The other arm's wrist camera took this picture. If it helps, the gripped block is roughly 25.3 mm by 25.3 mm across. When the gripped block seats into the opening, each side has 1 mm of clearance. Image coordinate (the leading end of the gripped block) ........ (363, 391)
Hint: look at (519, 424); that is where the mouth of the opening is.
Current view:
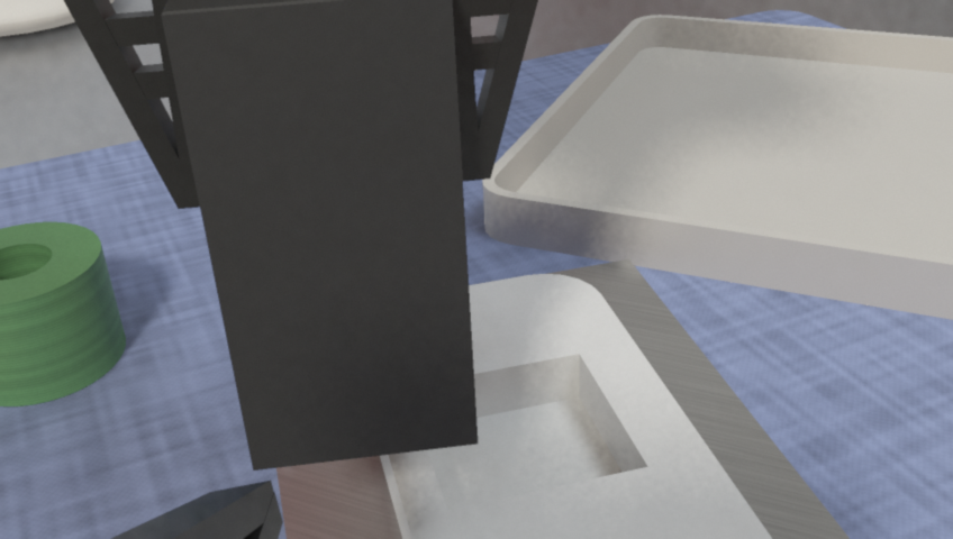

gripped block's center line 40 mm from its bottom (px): (324, 81)
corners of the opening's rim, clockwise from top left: (405, 387), (579, 353), (648, 466), (447, 510)
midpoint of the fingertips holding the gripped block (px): (336, 187)
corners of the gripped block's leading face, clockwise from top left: (264, 344), (454, 324), (478, 445), (253, 472)
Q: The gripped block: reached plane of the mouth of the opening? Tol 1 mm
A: no
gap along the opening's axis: 16.4 mm
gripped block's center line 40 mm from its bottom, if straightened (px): (324, 81)
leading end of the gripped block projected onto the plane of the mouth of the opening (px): (375, 492)
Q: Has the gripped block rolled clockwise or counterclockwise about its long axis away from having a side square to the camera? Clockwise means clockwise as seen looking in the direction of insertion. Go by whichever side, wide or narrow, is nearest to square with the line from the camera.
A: clockwise
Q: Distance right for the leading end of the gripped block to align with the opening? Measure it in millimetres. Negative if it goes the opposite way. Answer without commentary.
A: 20.1
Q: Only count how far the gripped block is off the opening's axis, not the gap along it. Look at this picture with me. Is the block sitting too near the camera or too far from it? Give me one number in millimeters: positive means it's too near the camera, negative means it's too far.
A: +11.3 mm
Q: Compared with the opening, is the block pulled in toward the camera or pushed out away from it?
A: Pulled in
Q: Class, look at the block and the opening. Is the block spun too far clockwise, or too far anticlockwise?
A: clockwise
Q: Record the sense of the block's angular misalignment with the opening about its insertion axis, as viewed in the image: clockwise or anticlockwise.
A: clockwise
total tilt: 0.0°
